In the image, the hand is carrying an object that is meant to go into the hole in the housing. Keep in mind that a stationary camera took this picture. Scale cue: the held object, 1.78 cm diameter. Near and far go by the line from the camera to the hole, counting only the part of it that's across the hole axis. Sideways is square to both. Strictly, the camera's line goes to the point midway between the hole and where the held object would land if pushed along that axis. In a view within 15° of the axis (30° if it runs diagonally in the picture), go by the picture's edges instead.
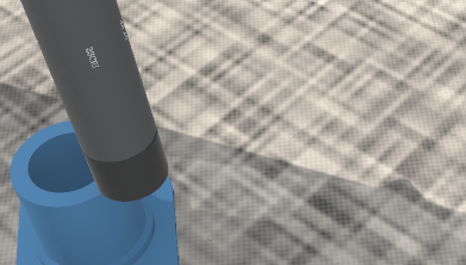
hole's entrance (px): (68, 161)
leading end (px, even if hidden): (133, 176)
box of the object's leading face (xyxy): [101, 153, 165, 201]
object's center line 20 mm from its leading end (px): (112, 118)
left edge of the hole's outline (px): (28, 174)
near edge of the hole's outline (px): (77, 189)
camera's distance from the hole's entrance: 24.5 cm
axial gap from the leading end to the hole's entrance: 3.1 mm
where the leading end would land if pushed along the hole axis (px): (135, 184)

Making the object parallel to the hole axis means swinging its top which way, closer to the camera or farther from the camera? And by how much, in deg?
3° closer

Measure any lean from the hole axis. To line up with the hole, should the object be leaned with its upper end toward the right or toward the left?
Its upper end should be leaned toward the right.

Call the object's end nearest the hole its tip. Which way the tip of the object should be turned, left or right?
It should be turned to the left.

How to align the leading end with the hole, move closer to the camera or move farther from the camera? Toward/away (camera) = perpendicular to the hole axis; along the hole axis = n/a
farther

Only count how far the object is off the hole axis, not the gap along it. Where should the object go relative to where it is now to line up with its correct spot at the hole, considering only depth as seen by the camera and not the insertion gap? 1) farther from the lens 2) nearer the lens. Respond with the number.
1

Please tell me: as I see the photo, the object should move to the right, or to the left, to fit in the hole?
To the left
